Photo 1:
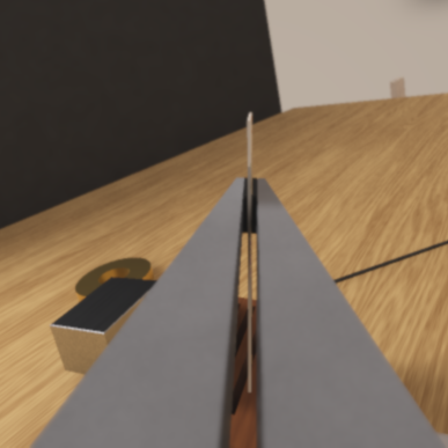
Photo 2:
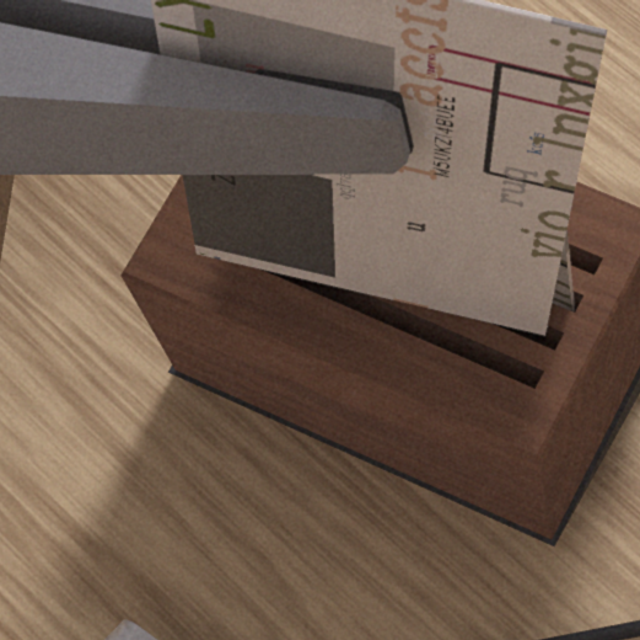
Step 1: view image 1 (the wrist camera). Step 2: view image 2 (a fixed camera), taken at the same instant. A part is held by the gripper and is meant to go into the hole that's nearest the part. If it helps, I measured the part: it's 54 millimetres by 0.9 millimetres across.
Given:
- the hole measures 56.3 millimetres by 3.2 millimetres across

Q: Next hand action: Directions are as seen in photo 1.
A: Tilt the part's back end 8° nearer to the camera, pivoting on its tip. Twist it 14° clockwise, as seen from its back end. Then push it straight in.
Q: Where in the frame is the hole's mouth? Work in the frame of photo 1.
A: (251, 352)
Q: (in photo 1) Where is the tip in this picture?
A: (250, 342)
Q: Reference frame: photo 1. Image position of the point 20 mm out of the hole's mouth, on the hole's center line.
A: (252, 308)
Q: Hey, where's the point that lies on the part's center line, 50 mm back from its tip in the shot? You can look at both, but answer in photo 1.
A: (250, 216)
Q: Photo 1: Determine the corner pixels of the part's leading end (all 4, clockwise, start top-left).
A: (250, 308), (252, 308), (251, 390), (248, 390)
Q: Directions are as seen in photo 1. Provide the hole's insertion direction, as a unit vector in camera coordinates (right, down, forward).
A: [-0.02, 0.95, 0.31]
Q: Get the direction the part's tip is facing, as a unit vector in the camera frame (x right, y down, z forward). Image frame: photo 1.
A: [0.00, 0.98, 0.18]
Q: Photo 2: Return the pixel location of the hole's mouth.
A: (375, 308)
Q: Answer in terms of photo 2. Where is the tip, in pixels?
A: (371, 292)
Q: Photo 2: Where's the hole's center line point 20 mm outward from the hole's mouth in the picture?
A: (356, 251)
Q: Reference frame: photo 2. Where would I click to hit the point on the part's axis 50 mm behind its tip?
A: (372, 132)
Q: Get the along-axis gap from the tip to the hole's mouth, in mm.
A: 4.7 mm
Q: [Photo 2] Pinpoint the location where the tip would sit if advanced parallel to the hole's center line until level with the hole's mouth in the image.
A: (375, 305)
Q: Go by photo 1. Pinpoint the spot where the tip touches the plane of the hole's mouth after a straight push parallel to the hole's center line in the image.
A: (250, 352)
